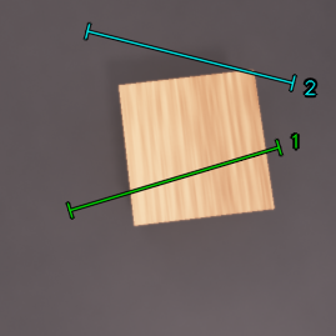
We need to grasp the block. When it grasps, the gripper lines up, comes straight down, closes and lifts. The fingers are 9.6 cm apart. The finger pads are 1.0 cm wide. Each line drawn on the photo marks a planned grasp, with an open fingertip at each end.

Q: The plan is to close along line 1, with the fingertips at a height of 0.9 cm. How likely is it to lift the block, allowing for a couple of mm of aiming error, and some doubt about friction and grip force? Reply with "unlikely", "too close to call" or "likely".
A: likely
